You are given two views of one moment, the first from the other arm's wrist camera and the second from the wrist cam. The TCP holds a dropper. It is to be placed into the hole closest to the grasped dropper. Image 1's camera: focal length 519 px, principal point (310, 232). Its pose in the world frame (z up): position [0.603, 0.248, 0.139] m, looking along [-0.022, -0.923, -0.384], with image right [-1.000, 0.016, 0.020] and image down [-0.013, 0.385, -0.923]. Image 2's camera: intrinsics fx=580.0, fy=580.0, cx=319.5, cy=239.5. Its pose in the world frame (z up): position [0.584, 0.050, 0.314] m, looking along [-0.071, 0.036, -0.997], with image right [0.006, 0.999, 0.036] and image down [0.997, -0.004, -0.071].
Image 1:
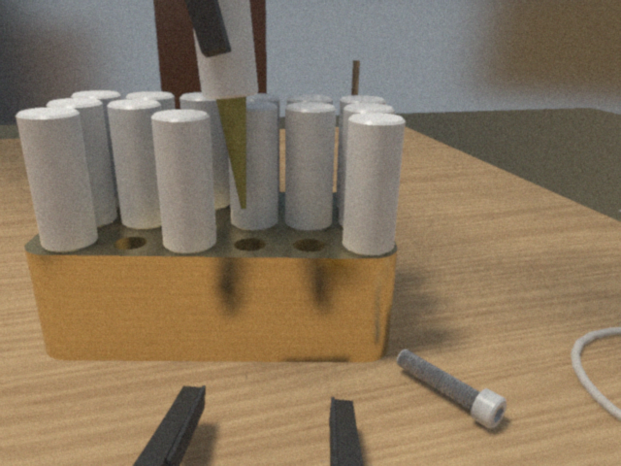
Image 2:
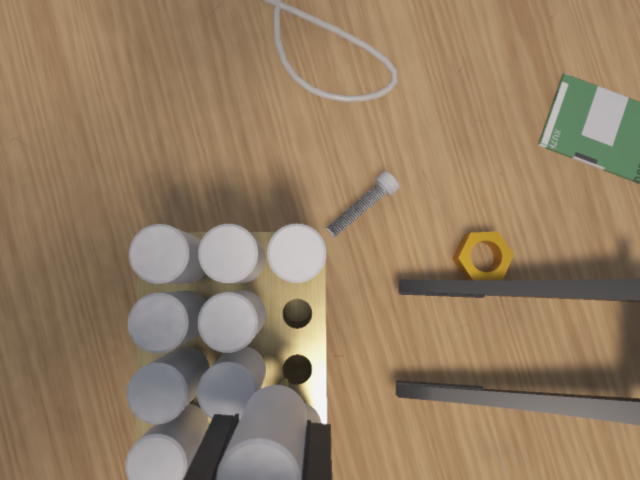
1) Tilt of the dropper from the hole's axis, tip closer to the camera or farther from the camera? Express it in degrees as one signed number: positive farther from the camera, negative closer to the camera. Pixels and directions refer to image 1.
-3
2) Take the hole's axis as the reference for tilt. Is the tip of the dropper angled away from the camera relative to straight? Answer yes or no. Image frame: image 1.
no
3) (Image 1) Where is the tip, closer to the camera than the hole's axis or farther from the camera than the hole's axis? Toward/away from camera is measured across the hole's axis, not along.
Farther
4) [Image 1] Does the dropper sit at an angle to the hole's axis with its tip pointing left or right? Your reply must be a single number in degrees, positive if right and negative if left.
+5
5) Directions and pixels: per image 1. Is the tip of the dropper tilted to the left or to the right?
The tip is tilted to the right.
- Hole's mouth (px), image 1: (249, 244)
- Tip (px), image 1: (243, 208)
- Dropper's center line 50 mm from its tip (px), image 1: (229, 84)
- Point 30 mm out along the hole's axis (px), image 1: (248, 175)
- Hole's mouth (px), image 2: (297, 369)
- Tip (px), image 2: (285, 381)
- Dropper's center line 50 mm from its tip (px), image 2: (275, 419)
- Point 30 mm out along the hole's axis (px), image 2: (297, 380)
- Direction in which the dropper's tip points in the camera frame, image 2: [0.01, -0.01, 1.00]
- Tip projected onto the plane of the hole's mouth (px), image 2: (286, 375)
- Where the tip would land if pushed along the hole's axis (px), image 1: (244, 239)
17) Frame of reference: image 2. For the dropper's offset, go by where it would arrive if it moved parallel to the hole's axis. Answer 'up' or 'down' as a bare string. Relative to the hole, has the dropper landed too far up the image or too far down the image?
down
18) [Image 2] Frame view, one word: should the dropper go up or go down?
up
